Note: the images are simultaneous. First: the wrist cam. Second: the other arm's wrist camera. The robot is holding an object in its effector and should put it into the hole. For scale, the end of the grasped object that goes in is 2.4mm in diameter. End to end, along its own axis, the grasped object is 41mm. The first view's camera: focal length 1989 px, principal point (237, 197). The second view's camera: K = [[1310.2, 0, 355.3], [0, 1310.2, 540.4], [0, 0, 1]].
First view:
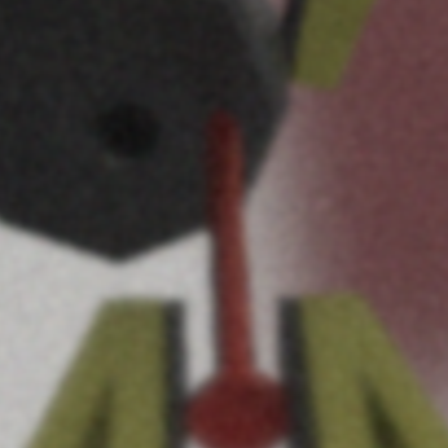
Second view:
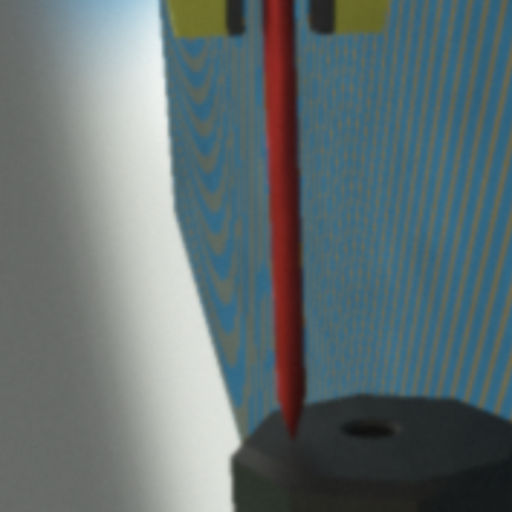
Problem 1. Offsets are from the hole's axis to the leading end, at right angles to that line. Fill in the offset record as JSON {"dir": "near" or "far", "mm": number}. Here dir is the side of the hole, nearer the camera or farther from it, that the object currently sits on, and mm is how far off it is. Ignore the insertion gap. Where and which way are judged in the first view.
{"dir": "near", "mm": 1.8}
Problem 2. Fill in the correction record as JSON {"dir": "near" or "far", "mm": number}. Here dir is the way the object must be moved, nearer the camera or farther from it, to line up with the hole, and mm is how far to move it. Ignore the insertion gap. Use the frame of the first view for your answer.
{"dir": "far", "mm": 1.8}
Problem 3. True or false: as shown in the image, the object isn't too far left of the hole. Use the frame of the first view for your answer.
True
